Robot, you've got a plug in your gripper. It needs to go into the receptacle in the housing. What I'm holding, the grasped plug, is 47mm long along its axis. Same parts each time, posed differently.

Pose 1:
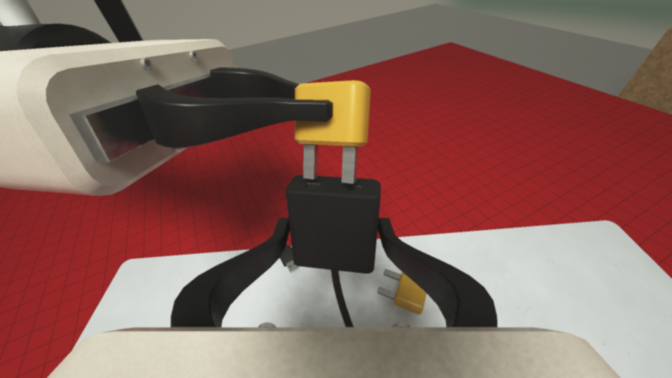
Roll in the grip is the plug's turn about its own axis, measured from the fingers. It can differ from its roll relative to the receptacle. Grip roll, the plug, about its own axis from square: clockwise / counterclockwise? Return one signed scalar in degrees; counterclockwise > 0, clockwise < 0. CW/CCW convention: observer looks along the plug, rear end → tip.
-16
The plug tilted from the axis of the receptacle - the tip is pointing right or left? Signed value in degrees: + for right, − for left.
-3
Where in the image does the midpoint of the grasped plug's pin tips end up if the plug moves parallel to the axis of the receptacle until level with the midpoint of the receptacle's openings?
(329,186)
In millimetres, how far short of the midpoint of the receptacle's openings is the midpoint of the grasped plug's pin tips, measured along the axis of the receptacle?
3.1 mm

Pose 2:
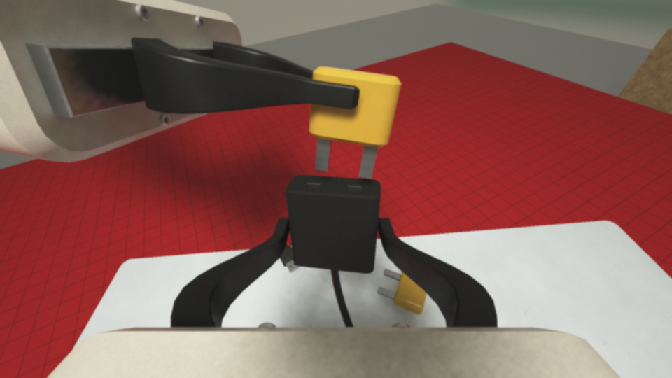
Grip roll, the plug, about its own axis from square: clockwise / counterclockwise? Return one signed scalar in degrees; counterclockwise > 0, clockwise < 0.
0
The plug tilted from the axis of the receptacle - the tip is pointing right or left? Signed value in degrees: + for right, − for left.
-7
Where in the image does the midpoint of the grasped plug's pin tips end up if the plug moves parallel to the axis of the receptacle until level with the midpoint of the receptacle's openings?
(343,187)
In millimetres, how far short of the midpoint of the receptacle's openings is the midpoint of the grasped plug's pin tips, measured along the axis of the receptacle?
7.9 mm

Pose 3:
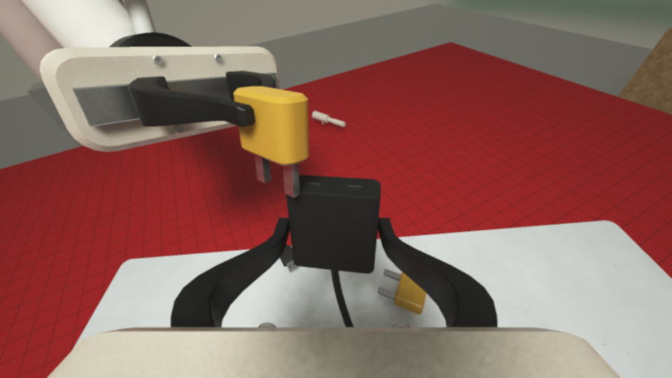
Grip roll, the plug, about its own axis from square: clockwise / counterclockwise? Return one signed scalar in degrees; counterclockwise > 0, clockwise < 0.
4
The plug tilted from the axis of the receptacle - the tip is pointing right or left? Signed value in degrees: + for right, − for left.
-2
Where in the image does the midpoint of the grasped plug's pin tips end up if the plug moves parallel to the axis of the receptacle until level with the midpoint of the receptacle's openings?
(277,188)
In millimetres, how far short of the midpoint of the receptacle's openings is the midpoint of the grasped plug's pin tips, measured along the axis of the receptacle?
0.6 mm

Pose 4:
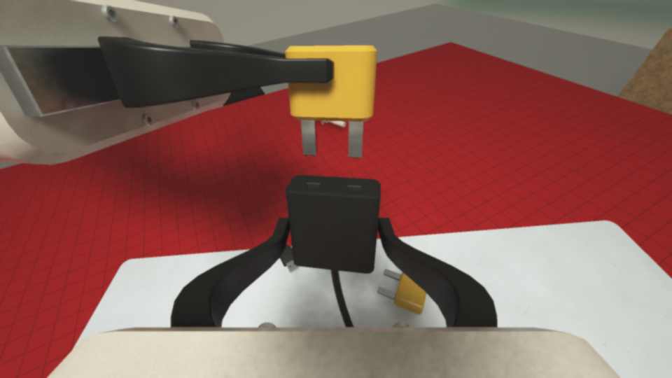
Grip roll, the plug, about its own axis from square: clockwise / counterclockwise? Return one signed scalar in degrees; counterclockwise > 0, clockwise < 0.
0
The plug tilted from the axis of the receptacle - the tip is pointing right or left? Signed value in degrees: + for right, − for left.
0
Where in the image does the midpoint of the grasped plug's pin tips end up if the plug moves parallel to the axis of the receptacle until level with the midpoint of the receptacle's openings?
(333,186)
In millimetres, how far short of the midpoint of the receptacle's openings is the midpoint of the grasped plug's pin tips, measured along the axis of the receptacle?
17.2 mm

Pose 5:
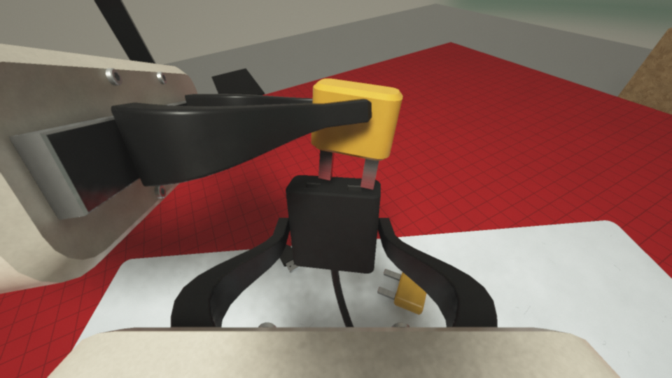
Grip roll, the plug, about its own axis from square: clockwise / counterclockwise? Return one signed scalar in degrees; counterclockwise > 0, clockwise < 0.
-24
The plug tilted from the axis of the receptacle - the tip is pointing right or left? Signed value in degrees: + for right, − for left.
-5
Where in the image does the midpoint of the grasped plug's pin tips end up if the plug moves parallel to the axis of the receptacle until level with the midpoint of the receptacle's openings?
(345,187)
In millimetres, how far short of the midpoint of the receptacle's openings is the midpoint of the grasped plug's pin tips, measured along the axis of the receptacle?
3.1 mm

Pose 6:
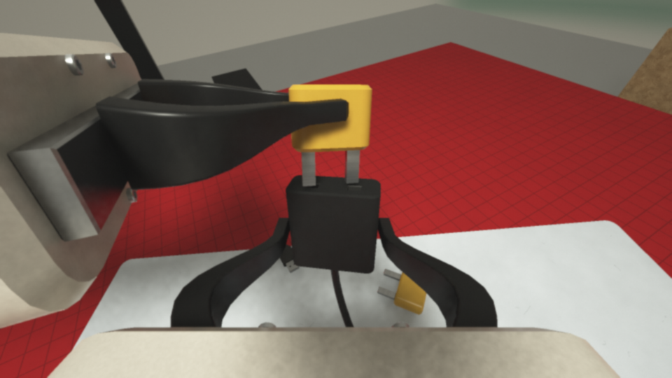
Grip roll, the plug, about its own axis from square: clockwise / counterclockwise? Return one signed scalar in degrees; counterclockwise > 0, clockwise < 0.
-14
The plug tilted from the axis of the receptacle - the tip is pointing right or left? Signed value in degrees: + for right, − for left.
-1
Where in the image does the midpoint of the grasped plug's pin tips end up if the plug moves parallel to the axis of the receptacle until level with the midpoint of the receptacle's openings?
(330,188)
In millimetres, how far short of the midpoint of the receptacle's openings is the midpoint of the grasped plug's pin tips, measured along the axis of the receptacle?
2.6 mm

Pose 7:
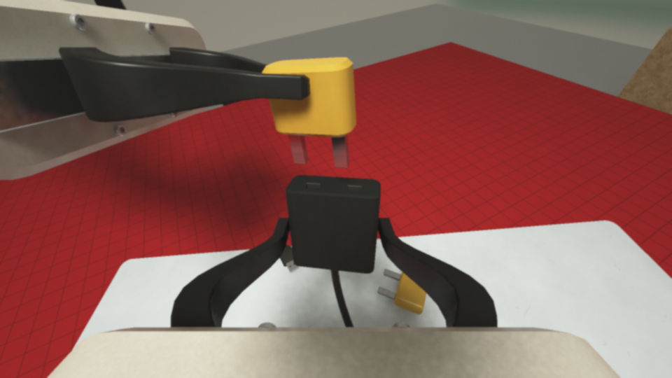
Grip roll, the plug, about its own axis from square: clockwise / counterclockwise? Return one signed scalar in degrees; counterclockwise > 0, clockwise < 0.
-13
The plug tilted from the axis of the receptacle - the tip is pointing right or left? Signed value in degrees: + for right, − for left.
6
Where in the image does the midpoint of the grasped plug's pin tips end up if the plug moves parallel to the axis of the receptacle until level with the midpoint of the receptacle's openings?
(322,185)
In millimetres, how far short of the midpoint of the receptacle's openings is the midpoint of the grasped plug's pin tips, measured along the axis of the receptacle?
12.2 mm
